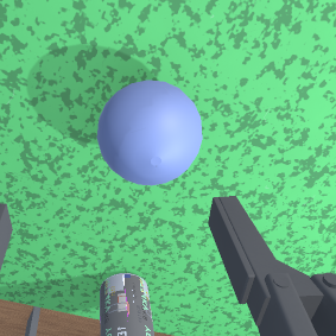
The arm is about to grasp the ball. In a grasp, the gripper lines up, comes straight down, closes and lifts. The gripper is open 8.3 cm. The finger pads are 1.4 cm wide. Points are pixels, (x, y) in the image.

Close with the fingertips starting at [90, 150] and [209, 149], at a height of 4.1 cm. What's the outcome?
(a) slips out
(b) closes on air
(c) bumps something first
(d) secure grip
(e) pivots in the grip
d
